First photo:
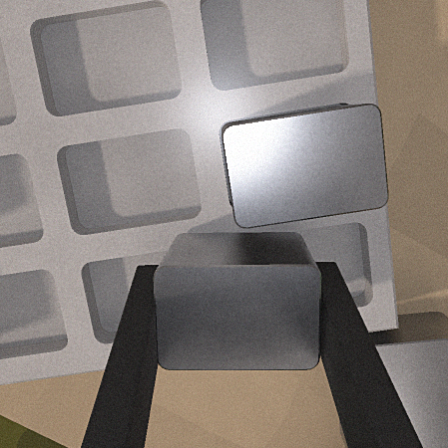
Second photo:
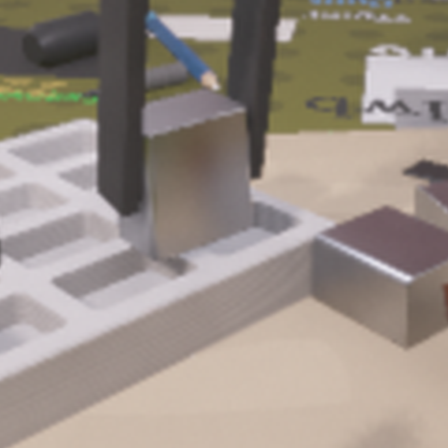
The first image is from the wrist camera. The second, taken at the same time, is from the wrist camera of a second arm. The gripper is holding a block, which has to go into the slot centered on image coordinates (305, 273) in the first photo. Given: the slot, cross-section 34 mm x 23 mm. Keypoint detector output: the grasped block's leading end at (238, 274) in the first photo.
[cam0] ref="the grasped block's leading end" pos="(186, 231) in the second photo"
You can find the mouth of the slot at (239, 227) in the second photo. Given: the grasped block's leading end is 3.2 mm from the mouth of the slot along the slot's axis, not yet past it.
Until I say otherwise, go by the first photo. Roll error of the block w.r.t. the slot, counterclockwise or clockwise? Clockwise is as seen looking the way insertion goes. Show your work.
Across its leading end, its midline runs from (175, 274) to (303, 273)
Matched to the slot, that would run from (175, 282) to (302, 265)
So it's rolled about 8° clockwise
=> clockwise
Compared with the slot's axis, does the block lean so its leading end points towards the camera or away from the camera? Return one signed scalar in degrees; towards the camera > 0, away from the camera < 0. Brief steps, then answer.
Leading end at (238, 274)
30 mm back along its center line: (237, 309)
If it were straight, that would be at (243, 311)
The difference has a component of 3.7 px towards the camera
At about 4.58 px/mm, that's 3.7 / 4.58 = 0.8 mm
Its rear end leans asin(0.8 / 30) = 2° that way, so its leading end points away from the camera
=> -2
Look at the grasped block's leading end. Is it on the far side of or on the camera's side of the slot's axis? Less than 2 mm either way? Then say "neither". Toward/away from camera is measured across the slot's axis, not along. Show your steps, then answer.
The first photo: leading end at (238, 274), slot at (305, 273)
The second photo: leading end at (186, 231), slot at (239, 227)
Let g be the gap along the axis, d the offset away from the first photo's camera, and s the offset to the right in the first photo
s ≈ -16.5 mm
In the first photo it looks -7.7 mm out along the axis: 0.29 g + 0.94 d + 0.17 s = -7.7
In the second photo it looks -1.1 mm out along the axis: 0.9 g - 0.26 d + 0.34 s = -1.1
Solving: g = 3.2 mm, d = -6.2 mm
=> camera's side
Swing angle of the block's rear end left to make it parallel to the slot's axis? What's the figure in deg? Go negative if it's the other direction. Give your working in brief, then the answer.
Leading end at (238, 274)
30 mm back along its center line: (237, 309)
If it were straight, that would be at (243, 311)
The difference has a component of 4.7 px left
At about 4.79 px/mm, that's 4.7 / 4.79 = 1.0 mm
Its rear end leans asin(1.0 / 30) = 2° that way, so its leading end points right
=> -2
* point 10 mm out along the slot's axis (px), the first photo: (311, 283)
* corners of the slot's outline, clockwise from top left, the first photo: (235, 240), (365, 220), (374, 305), (247, 323)
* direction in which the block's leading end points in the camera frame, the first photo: [0.04, -0.21, 0.98]
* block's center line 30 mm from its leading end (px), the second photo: (178, 132)
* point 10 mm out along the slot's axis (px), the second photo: (239, 195)
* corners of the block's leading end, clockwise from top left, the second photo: (116, 236), (213, 203), (256, 227), (155, 264)
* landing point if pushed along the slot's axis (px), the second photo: (186, 242)
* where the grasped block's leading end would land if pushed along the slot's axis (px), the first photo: (238, 271)
